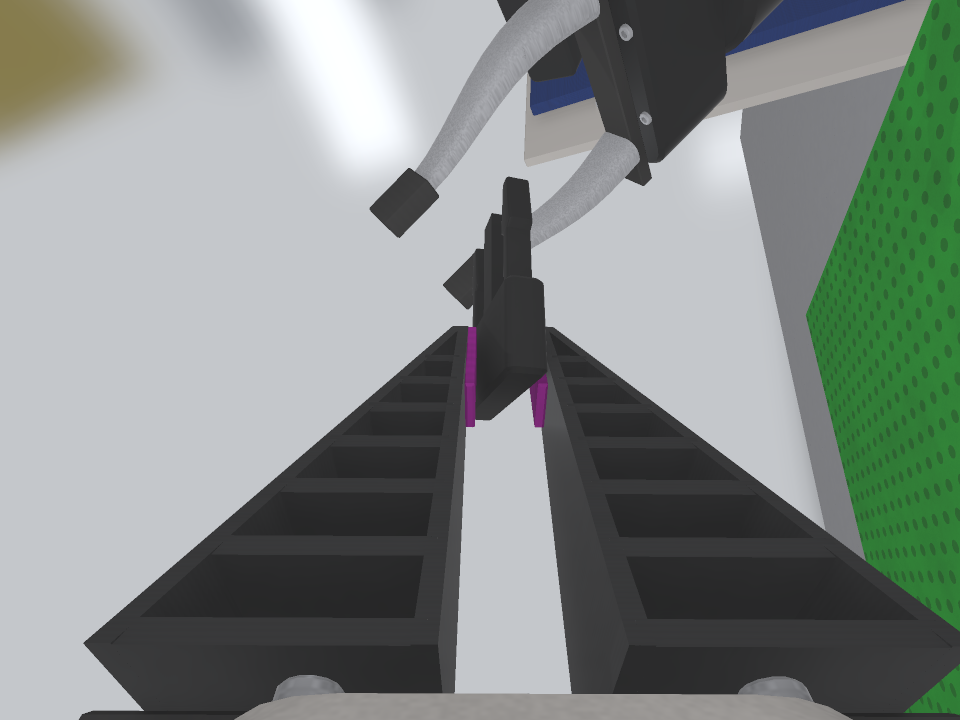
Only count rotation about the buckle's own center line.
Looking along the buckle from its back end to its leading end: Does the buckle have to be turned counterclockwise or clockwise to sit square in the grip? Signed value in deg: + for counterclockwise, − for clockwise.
14
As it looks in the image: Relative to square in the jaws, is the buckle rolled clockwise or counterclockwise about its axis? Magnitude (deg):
14 degrees clockwise
